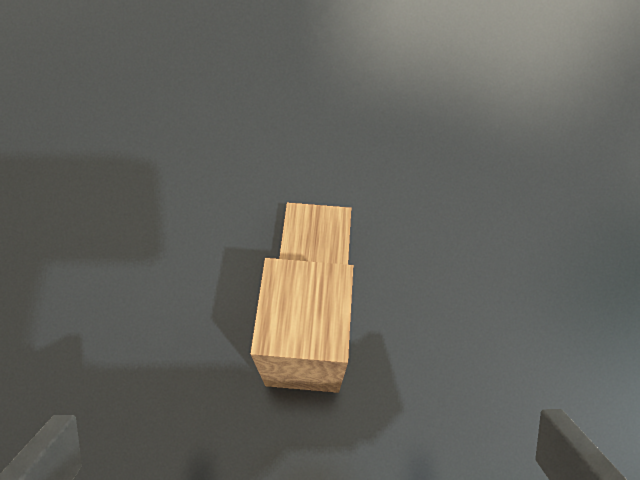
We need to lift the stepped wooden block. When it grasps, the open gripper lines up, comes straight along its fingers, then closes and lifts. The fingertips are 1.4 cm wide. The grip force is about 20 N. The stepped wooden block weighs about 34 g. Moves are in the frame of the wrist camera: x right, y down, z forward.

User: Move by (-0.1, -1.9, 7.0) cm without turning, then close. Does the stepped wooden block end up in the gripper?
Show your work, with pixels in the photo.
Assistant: Open fingertips: (172, 308) and (448, 306)
Their height above the table: 1.5 cm
Way in: clear.
The fingers overlap it by 4.4 cm from their tips.
Width at the pads: 2.9 cm
Once gripped, the pads press on it head-on.
Weight: about 34 g
Center of mass: (307, 310)
The pads can hold that.
Answer: Yes
